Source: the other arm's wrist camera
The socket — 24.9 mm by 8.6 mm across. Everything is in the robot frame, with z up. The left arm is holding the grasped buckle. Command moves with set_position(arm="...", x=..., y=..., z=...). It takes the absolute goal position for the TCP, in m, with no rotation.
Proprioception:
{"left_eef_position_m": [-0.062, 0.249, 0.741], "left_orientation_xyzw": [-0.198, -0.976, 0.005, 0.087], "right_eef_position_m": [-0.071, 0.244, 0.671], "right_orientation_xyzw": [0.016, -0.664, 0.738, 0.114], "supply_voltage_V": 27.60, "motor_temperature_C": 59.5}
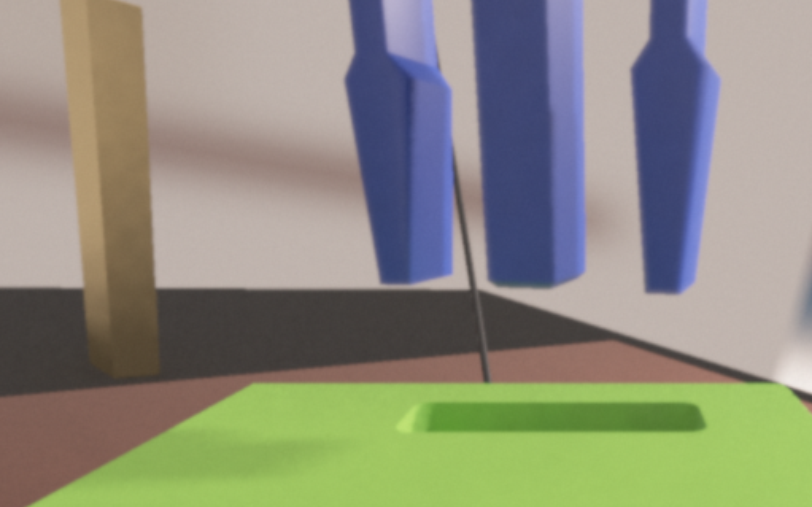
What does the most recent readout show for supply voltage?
27.60 V
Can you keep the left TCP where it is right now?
set_position(arm="left", x=-0.062, y=0.249, z=0.741)
